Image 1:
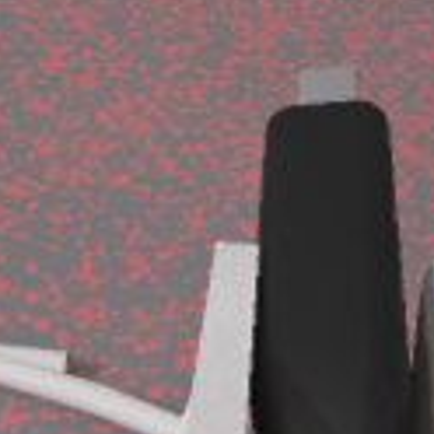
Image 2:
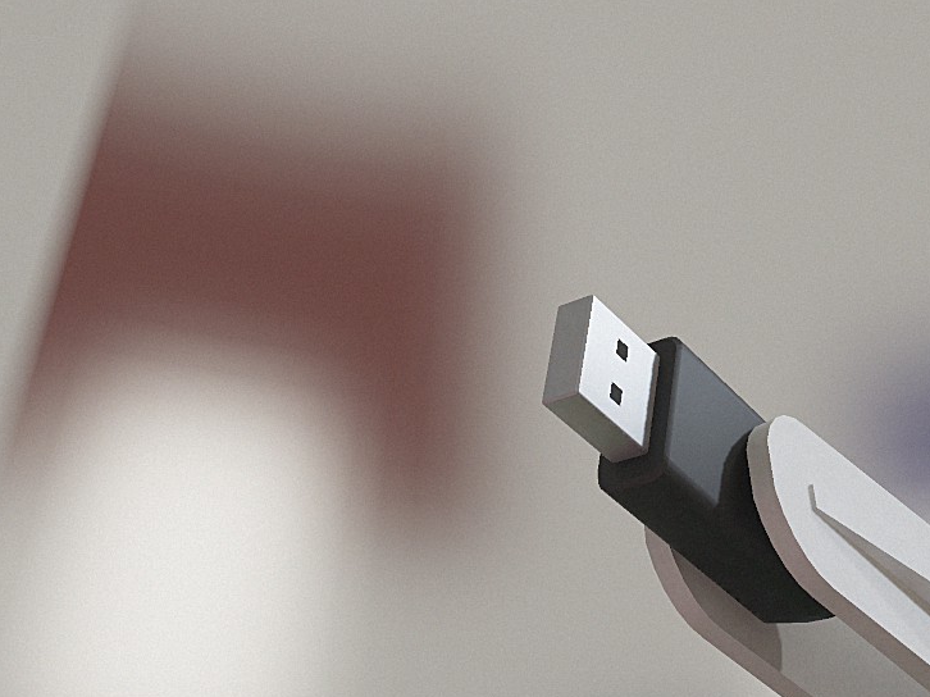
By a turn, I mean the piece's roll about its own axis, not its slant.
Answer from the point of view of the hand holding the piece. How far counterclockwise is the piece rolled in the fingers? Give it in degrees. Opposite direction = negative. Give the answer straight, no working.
10
